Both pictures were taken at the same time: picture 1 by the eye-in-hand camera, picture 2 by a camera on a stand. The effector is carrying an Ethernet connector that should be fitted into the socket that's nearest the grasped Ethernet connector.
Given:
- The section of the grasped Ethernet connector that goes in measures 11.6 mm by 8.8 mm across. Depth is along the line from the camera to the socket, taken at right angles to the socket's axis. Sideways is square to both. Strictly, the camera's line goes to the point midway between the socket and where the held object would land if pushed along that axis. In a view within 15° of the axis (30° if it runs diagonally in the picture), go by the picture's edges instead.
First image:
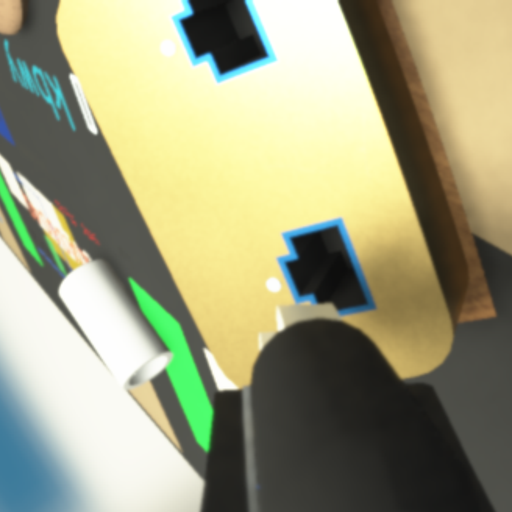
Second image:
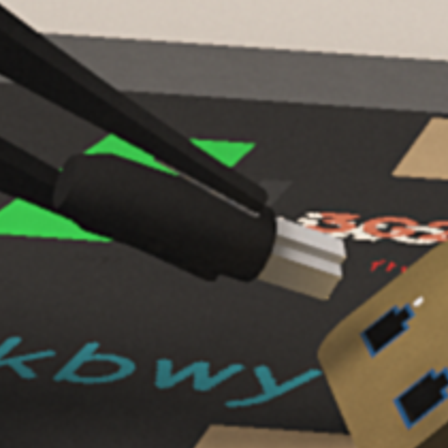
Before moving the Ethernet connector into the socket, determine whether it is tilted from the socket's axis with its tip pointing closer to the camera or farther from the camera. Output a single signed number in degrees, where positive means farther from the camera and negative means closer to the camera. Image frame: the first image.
27
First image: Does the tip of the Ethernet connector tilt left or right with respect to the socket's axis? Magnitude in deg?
Left, 12°
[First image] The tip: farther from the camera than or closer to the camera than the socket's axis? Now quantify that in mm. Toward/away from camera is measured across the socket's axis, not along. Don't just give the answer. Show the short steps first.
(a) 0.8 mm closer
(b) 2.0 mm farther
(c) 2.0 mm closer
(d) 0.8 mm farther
The first image: tip at (304, 350), socket at (329, 270)
The second image: tip at (331, 268), socket at (384, 331)
Let g be the gap along the axis, d the offset away from the first image's camera, and s the offset to the right in the first image
s ≈ 2.6 mm
In the first image it looks 9.8 mm out along the axis: 0.52 g + 0.86 d - 0.02 s = 9.8
In the second image it looks 15.8 mm out along the axis: 0.93 g + 0.22 d + 0.29 s = 15.8
Solving: g = 15.7 mm, d = 2.0 mm
Answer: b
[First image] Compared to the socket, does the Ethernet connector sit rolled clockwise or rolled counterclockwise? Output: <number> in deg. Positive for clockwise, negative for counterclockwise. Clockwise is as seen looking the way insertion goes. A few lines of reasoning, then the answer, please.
Across its tip, its midline runs from (268, 351) to (340, 349)
Matched to the socket, that would run from (271, 363) to (338, 337)
So it's rolled about 20° clockwise
Answer: 20
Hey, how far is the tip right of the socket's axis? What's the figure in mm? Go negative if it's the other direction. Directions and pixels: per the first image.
2.6
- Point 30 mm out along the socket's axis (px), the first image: (250, 395)
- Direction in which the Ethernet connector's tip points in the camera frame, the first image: [-0.11, -0.37, 0.92]
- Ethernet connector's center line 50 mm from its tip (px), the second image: (81, 186)
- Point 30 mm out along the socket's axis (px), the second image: (287, 218)
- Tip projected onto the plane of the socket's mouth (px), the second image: (380, 326)
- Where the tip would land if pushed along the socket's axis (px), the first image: (338, 291)
